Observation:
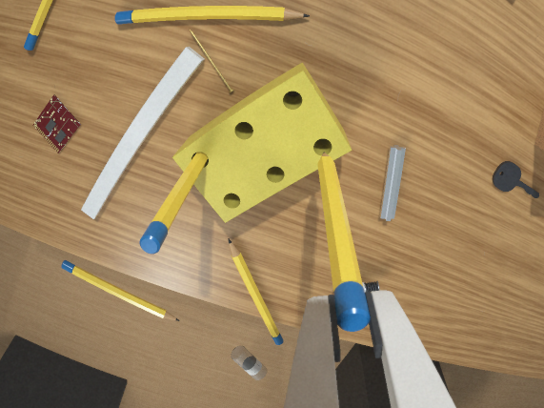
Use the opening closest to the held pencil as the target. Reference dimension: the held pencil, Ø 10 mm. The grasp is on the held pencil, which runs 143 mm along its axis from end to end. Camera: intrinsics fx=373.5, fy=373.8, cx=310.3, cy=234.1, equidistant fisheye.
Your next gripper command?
It's lined up and straight, so guide it straight in.
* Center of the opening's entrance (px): [322, 147]
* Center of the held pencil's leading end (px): [324, 152]
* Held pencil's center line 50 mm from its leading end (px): [330, 186]
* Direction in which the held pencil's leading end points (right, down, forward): [-0.03, -0.54, 0.84]
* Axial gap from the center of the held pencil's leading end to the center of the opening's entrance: 12.0 mm
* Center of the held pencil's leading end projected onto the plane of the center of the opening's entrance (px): [322, 146]
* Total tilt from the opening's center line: 0°
